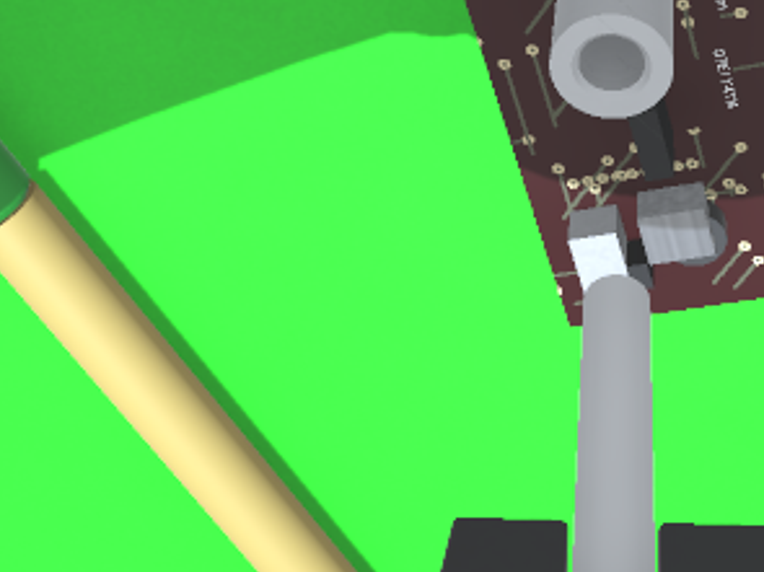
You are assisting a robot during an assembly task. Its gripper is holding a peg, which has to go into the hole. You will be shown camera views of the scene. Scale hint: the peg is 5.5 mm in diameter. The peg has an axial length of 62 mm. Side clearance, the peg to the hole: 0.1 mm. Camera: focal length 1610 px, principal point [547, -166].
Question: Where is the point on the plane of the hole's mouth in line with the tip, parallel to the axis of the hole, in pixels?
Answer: [620, 196]
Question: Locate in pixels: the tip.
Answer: [616, 296]
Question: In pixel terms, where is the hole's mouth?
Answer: [611, 67]
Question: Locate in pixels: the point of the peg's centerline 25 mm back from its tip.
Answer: [614, 531]
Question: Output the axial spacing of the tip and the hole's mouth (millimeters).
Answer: 13 mm
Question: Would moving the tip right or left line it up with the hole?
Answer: Left
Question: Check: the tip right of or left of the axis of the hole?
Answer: Right
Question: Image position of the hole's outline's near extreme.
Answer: [612, 38]
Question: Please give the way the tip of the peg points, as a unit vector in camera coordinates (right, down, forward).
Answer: [0.05, -0.38, 0.93]
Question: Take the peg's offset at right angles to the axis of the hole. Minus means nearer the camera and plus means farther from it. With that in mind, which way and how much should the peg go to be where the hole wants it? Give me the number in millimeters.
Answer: -14 mm
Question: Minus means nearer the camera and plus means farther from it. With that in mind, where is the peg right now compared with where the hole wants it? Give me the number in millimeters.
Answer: +14 mm
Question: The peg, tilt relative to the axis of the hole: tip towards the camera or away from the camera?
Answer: Away
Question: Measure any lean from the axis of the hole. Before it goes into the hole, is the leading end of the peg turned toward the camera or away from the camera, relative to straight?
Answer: away
